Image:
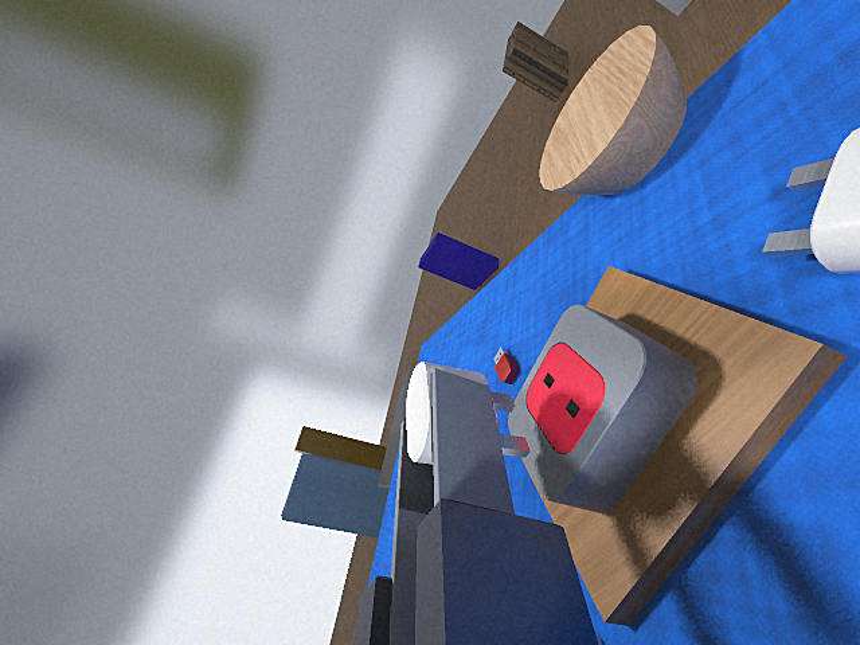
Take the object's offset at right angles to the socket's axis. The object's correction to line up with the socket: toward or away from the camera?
Toward
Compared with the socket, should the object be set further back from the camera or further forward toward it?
Further forward
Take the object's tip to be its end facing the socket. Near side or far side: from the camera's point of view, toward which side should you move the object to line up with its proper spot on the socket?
Near side
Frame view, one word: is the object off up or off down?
down
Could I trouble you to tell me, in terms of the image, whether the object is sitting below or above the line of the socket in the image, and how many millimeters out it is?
Below, 17.1 mm
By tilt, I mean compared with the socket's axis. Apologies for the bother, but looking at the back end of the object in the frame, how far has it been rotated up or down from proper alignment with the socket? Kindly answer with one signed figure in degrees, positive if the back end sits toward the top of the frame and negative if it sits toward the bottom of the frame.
-6.8°
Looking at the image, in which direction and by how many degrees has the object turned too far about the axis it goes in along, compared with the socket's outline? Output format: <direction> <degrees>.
clockwise 15.3
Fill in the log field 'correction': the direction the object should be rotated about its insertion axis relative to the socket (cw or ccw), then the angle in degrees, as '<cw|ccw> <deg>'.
ccw 15.3
